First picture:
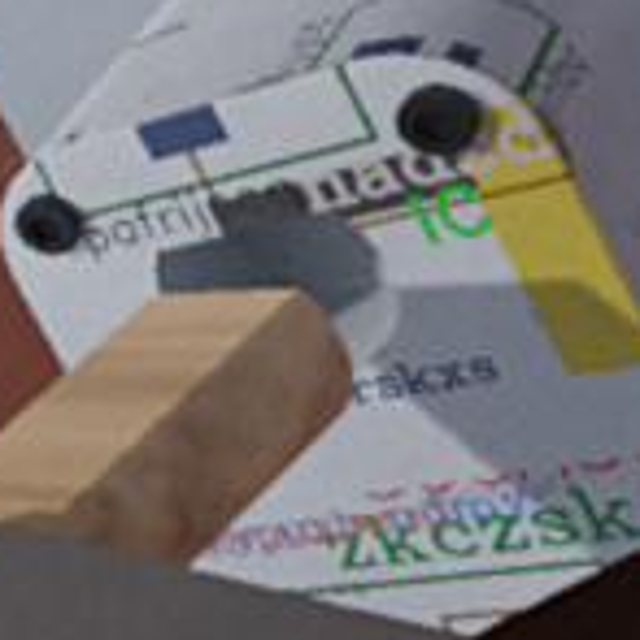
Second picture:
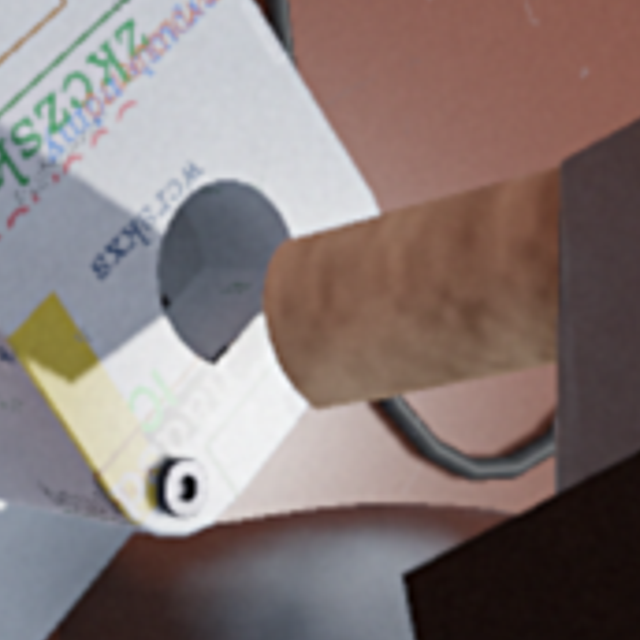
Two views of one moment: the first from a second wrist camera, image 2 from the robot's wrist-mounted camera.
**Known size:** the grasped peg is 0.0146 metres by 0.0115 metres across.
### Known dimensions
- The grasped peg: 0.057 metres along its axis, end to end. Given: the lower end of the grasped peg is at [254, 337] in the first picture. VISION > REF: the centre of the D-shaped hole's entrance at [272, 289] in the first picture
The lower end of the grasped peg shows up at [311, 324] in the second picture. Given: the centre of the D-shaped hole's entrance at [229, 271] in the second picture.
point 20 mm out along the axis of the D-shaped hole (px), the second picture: [383, 273]
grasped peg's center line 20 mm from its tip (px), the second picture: [515, 277]
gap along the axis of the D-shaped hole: 12.5 mm
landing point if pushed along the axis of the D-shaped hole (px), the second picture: [218, 320]
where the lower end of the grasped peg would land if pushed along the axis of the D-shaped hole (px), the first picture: [308, 251]

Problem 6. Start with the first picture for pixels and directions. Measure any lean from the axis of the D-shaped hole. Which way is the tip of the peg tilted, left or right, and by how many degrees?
Right, 11 degrees

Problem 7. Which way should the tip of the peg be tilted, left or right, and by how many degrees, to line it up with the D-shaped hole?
Left, 11 degrees

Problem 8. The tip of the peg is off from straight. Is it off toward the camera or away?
toward

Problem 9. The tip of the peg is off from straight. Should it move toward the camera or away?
away

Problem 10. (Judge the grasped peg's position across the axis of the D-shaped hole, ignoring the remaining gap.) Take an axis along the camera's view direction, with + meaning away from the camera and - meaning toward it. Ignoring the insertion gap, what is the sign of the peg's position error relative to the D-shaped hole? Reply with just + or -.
-

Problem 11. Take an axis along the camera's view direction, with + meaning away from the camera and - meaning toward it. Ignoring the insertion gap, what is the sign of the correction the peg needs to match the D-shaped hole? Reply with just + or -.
+

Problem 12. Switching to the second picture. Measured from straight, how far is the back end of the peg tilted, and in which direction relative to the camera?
13°, away from the camera
